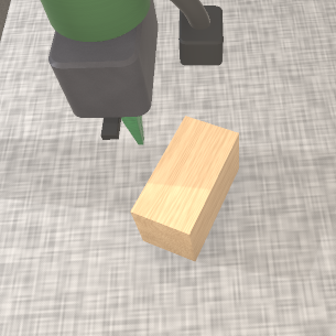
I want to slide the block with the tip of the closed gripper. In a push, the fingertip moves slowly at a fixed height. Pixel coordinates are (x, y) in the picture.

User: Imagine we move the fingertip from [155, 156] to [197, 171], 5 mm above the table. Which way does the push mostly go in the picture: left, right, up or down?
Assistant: right

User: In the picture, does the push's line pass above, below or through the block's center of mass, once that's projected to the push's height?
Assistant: Above it

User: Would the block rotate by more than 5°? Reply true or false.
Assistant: true
